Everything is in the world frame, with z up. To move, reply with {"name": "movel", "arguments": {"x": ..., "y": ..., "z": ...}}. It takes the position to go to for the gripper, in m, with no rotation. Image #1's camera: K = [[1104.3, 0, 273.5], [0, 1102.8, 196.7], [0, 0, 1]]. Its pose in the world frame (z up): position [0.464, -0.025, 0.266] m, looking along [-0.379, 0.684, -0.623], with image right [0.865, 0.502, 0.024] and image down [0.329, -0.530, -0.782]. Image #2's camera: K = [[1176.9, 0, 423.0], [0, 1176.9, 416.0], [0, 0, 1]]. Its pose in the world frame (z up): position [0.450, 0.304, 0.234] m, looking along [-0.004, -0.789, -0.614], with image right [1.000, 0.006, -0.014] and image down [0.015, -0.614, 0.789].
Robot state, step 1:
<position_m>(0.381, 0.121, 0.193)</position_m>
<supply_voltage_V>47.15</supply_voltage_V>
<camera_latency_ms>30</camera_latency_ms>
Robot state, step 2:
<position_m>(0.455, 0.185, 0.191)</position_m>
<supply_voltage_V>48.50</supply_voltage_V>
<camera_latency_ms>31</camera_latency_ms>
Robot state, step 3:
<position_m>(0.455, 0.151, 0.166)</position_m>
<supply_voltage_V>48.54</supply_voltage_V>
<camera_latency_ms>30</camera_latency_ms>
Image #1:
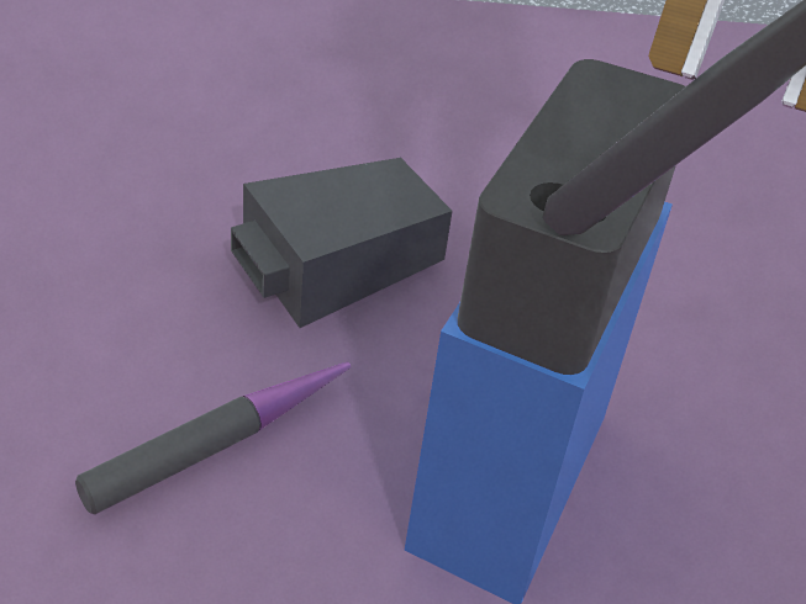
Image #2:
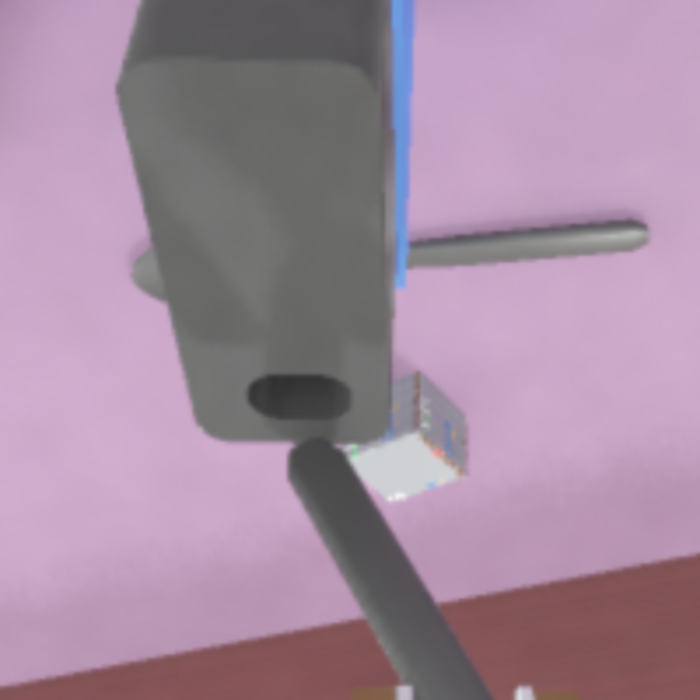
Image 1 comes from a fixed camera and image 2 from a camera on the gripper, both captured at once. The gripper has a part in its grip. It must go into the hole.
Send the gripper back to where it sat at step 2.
{"name": "movel", "arguments": {"x": 0.455, "y": 0.185, "z": 0.191}}
